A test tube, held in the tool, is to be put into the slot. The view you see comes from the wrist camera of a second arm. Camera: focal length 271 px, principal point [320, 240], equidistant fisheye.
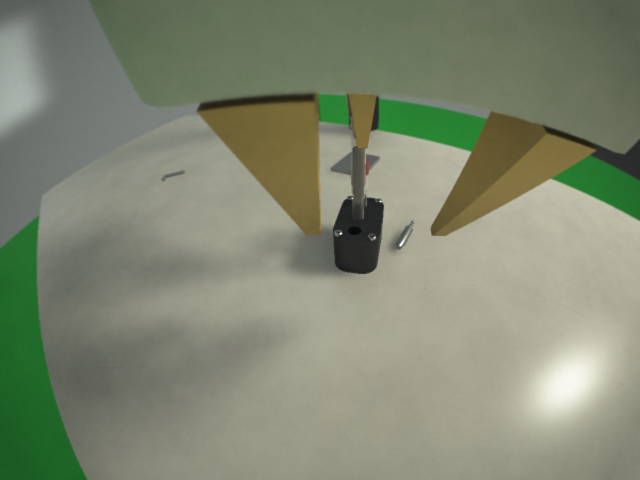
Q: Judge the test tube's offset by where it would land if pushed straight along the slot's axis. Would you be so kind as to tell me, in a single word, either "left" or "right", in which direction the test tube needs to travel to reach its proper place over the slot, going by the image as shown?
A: left
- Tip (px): [358, 204]
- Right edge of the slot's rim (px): [361, 230]
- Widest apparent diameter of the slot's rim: 14 px
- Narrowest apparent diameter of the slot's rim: 9 px
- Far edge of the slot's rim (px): [354, 226]
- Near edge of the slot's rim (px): [354, 235]
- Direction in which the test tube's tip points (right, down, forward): [0.07, 0.76, 0.65]
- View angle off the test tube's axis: 57.1 deg
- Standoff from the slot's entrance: 25.1 mm
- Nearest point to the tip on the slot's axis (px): [354, 202]
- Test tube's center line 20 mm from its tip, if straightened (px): [358, 178]
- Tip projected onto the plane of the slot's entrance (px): [358, 232]
